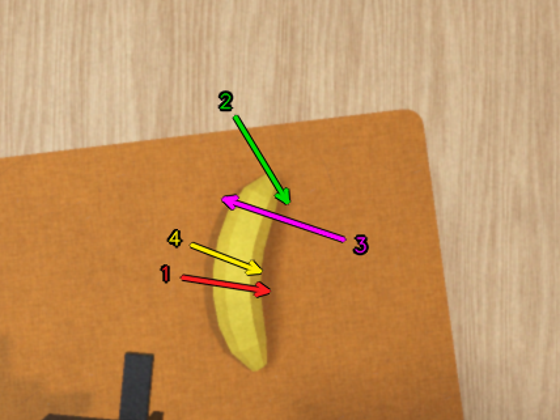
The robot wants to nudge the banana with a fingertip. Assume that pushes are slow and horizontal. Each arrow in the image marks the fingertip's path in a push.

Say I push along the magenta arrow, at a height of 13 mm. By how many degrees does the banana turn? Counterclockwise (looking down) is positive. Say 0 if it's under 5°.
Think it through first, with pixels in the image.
The push goes from (343, 239) to (224, 199).
In the image, it goes mostly left.
The center of mass is at (244, 270).
The push's line passes above the center of mass.
Pushing left, above the center of mass, turns it counterclockwise.
Answer: 31
